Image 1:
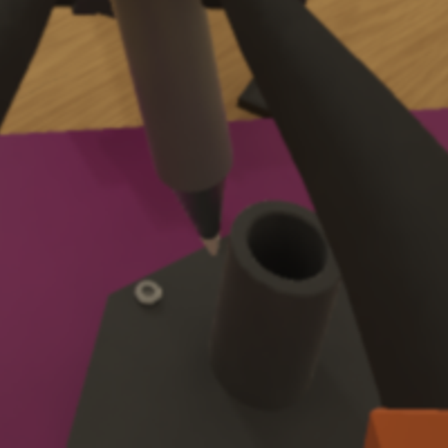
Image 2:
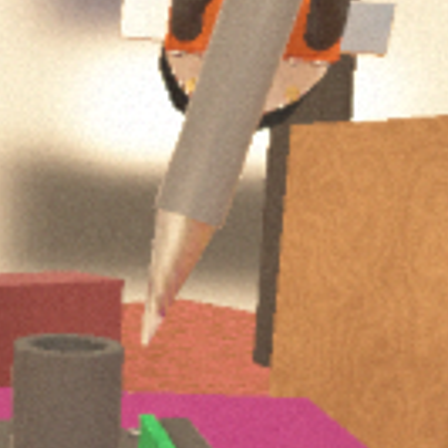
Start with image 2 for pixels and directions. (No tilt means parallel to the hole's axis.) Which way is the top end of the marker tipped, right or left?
It's tipped right.
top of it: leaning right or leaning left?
right
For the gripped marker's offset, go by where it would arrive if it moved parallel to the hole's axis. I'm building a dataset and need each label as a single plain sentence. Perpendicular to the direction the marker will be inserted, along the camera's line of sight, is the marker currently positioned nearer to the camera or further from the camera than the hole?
It is positioned further from the camera.
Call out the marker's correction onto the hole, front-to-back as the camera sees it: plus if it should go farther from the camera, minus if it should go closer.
-1.8 mm
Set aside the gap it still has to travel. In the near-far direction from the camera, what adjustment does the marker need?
Move it nearer the camera.
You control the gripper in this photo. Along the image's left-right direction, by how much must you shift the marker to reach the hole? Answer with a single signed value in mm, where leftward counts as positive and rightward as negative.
+16.7 mm
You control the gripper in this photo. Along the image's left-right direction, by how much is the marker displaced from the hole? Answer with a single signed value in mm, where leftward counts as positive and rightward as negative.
-16.7 mm
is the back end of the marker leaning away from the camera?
yes
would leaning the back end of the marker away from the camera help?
no
